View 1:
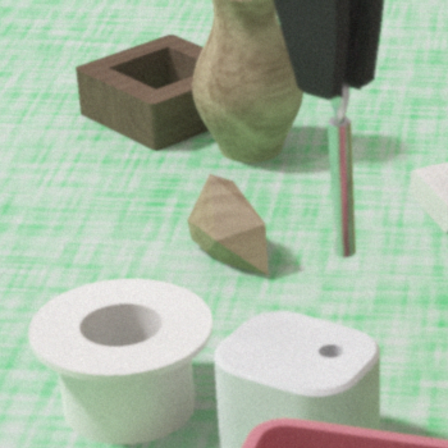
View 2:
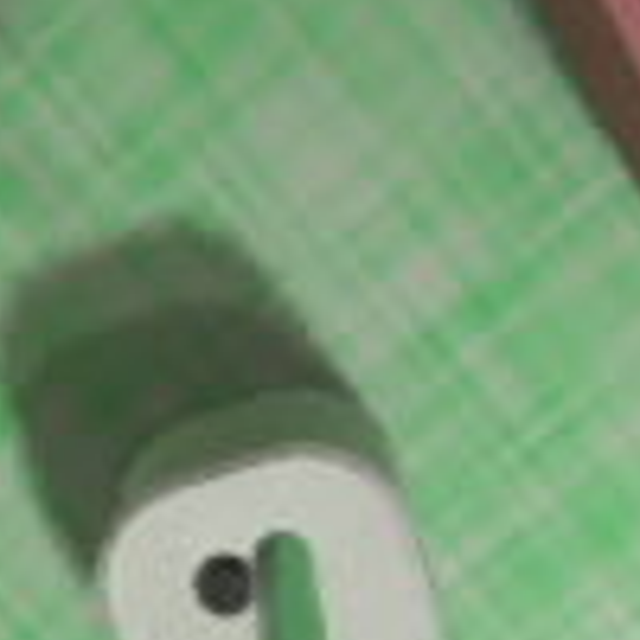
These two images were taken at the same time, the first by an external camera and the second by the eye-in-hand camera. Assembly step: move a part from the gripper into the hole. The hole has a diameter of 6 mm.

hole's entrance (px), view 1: (331,351)
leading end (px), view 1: (345,253)
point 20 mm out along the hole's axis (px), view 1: (329,275)
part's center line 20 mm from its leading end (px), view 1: (341,169)
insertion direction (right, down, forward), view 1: [0.01, 0.81, 0.59]
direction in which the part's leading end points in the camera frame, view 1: [0.04, 0.79, 0.62]
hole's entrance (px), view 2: (225,585)
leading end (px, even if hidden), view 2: (282,559)
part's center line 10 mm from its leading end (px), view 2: (286,596)
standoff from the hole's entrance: 32 mm
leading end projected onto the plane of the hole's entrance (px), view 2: (287,466)
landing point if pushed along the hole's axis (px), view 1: (346,379)
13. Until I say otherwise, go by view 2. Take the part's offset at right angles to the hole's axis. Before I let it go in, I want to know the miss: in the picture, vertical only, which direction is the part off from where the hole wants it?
Up
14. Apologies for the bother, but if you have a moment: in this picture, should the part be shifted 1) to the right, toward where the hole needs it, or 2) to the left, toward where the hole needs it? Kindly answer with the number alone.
2
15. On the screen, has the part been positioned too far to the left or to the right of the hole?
It has been positioned too far to the right.
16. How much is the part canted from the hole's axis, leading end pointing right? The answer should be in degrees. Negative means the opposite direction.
-2
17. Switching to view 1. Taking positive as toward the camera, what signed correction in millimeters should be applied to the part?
-12 mm
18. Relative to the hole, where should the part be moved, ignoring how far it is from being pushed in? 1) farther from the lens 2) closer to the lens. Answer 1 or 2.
1
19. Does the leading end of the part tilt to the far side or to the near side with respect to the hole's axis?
far side
